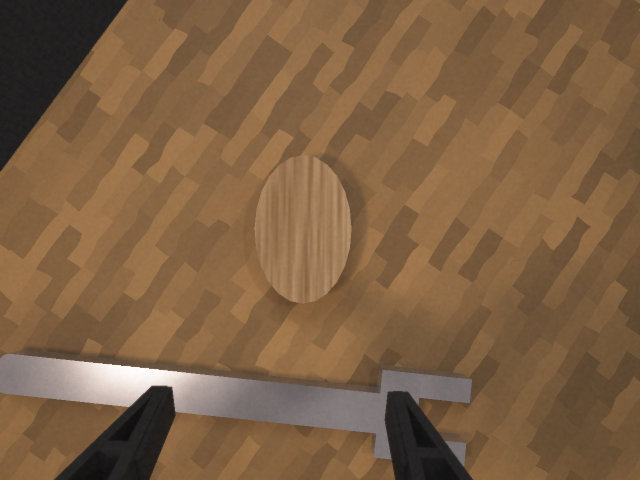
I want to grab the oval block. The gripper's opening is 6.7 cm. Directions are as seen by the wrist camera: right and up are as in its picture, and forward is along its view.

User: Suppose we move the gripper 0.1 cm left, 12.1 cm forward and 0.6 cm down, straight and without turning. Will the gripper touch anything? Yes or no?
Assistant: No

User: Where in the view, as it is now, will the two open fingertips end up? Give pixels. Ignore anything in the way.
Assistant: (239, 336) and (353, 339)

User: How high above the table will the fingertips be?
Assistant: 1.7 cm

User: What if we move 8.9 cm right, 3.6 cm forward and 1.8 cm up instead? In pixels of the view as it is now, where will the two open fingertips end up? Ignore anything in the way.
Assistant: (429, 322) and (596, 326)
